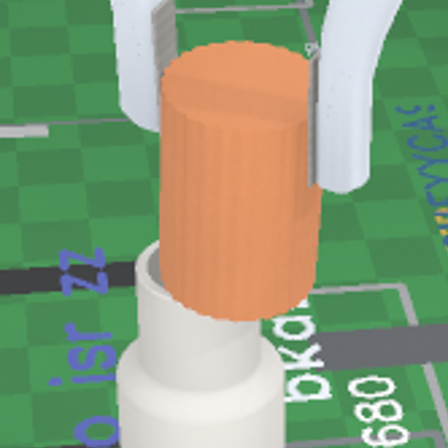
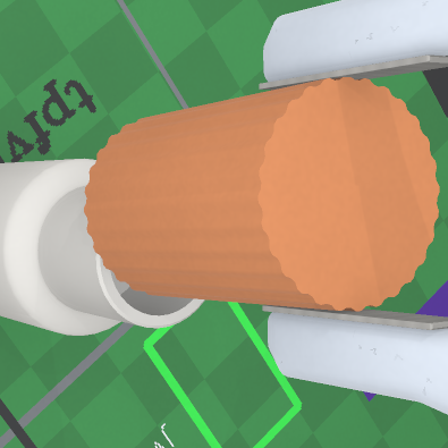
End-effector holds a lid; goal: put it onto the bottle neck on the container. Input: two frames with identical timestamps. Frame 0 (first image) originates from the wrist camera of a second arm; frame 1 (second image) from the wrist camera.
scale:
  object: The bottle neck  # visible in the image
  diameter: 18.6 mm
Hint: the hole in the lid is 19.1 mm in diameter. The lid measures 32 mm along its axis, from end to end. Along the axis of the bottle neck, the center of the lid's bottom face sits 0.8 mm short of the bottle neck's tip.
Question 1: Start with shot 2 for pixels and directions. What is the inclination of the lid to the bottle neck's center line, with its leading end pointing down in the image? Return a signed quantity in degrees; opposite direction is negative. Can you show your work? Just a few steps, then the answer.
Leading end at (162, 205)
30 mm back along its center line: (339, 194)
If it were straight, that would be at (335, 211)
The difference has a component of 16.8 px up in the image
At about 10.19 px/mm, that's 16.8 / 10.19 = 1.6 mm
Its rear end leans asin(1.6 / 30) = 3° that way, so its leading end points down in the image
Final answer: 3
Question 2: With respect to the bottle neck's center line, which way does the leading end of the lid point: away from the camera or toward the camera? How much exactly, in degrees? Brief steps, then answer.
Leading end at (162, 205)
30 mm back along its center line: (339, 194)
If it were straight, that would be at (335, 211)
The difference has a component of 2.3 px away from the camera
At about 7.98 px/mm, that's 2.3 / 7.98 = 0.3 mm
Its rear end leans asin(0.3 / 30) = 1° that way, so its leading end points toward the camera
Final answer: toward, 1°
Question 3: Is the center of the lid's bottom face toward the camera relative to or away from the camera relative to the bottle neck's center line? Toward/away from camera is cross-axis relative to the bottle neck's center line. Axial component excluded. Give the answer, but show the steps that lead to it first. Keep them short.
Shot 2: leading end at (162, 205), bottle neck at (160, 256)
Shot 1: leading end at (237, 272), bottle neck at (198, 265)
Let g be the gap along the axis, d the offset away from shot 2's camera, and s the offset downward in shot 2
s ≈ -6.4 mm
In shot 2 it looks -0.5 mm out along the axis: 0.56 g + 0.83 d + 0.04 s = -0.5
In shot 1 it looks -1.2 mm out along the axis: 0.82 g - 0.46 d + 0.34 s = -1.2
Solving: g = 0.7 mm, d = -0.8 mm
Final answer: toward
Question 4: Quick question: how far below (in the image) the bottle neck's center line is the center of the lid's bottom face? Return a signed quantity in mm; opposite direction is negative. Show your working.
Leading end at (162, 205), bottle neck at (160, 256)
Gap along the axis ≈ 0.8 mm
Pushed straight on, it lands at (158, 205)
Its miss has a component of 50.3 px up in the image
Scale that way ≈ 7.83 px/mm
Offset = 50.3 / 7.83 = 6.4 mm
Final answer: -6.4
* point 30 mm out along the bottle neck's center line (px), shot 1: (194, 85)
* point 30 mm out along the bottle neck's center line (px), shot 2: (331, 276)
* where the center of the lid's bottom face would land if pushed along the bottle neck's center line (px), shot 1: (237, 277)
